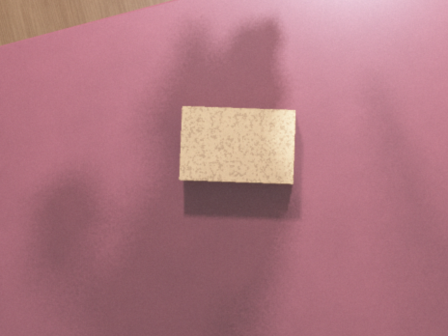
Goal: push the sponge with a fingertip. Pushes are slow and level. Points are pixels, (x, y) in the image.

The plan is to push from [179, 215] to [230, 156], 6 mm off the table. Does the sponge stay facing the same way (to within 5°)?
No
